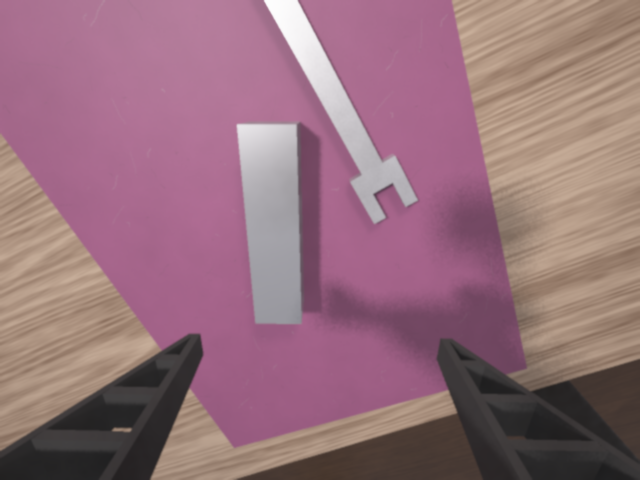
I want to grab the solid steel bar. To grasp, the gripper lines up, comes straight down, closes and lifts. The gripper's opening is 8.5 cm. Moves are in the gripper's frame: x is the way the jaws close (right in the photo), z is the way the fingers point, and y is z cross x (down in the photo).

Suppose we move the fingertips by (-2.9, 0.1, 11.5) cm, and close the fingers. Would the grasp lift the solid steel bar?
Yes.
